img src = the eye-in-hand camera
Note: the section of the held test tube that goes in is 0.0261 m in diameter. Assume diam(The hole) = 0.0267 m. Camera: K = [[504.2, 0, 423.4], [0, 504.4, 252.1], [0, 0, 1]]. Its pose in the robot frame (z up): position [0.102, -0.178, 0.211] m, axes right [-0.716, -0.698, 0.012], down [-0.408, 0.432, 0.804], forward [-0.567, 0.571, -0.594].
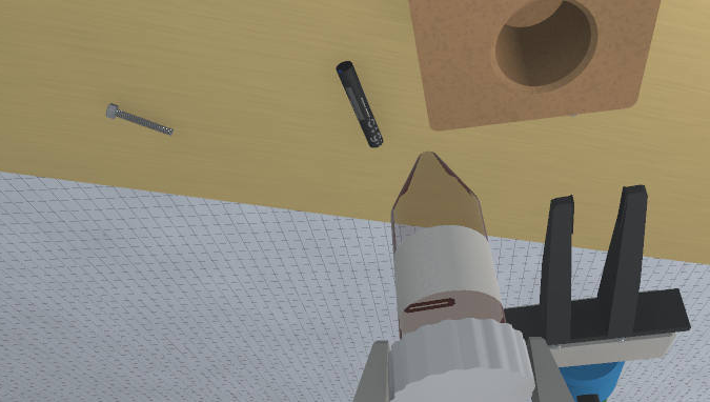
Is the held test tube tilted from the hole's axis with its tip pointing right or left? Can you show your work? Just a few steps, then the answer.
Tip at [427, 159]
50 mm back along its center line: [447, 291]
If it were straight, that would be at [431, 294]
The difference has a component of 16.2 px right
At about 3.86 px/mm, that's 16.2 / 3.86 = 4.2 mm
Its rear end leans asin(4.2 / 50) = 5° that way, so its tip points left
So: left
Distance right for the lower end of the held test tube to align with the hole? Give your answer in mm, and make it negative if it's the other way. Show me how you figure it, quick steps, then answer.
Tip at [427, 159], hole at [543, 49]
Gap along the axis ≈ 11.4 mm
Pushed straight in, it lands at [427, 135]
Its miss has a component of 125.5 px left
Scale that way ≈ 3.31 px/mm
Offset = 125.5 / 3.31 = 37.9 mm
So: +37.9
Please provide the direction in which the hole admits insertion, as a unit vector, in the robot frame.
[0.00, 0.00, -1.00]
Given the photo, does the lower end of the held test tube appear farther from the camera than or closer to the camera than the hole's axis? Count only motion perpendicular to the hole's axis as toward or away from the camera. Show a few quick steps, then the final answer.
Tip at [427, 159], hole at [543, 49]
Gap along the axis ≈ 11.4 mm
Pushed straight in, it lands at [427, 135]
Its miss has a component of 64.7 px farther from the camera
Scale that way ≈ 2.73 px/mm
Offset = 64.7 / 2.73 = 23.7 mm
So: farther
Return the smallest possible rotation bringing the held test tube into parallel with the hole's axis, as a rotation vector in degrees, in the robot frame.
[-4, 3, 0]
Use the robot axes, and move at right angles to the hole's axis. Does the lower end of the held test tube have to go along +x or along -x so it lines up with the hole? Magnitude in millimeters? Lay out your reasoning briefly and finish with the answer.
Move right ≈ 37.9 mm, along [-0.57, -0.82, 0.00]
Move farther from the camera ≈ -23.7 mm, along [-0.82, 0.57, 0.00]
x: 37.9 × -0.57 + -23.7 × -0.82 = -2.2 mm
So: -x, 2.2 mm
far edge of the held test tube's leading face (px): [429, 166]
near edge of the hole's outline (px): [543, 3]
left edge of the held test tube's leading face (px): [417, 161]
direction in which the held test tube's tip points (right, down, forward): [-0.09, -0.79, 0.60]
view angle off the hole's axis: 34 deg
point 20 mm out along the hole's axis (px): [555, 92]
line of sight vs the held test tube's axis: 43 deg
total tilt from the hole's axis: 5 deg
